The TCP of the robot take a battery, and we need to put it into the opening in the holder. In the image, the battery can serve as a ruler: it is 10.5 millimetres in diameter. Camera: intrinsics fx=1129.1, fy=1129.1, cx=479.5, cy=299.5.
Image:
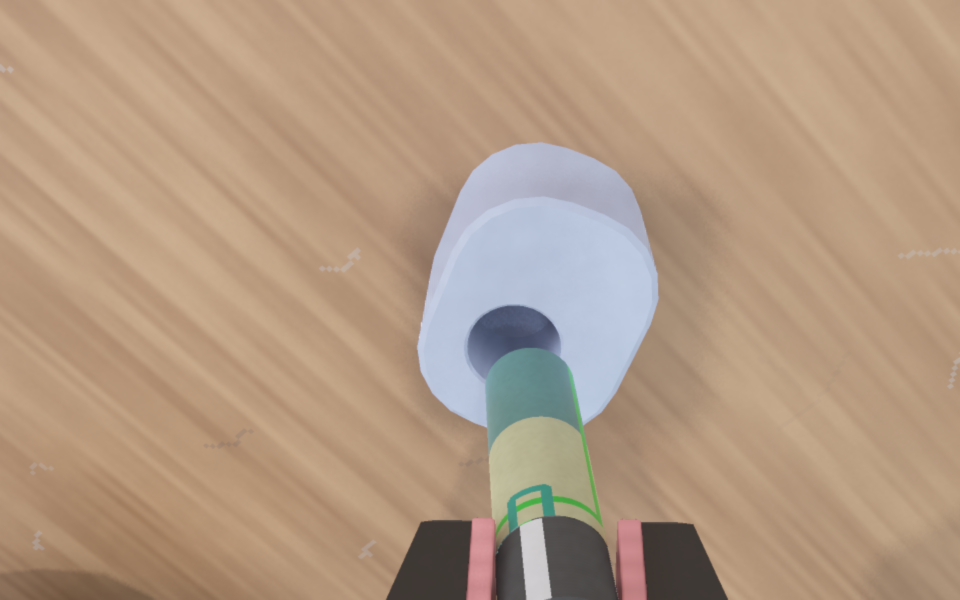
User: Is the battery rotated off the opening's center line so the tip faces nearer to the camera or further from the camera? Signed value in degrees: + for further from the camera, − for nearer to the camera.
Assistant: 0
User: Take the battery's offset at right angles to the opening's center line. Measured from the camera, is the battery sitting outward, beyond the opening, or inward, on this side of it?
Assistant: Outward
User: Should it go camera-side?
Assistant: Yes.
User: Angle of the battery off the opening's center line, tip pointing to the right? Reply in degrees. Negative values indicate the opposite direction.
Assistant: -3
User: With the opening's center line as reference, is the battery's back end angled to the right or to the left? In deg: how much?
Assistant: 3° right
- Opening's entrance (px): x=514, y=349
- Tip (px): x=529, y=385
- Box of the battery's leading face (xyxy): [486, 347, 572, 422]
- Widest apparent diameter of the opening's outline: 94 px
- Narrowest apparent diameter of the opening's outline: 83 px
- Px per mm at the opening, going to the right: 8.1
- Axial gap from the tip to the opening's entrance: 7.8 mm
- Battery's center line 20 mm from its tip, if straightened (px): x=530, y=483
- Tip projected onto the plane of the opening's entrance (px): x=529, y=354
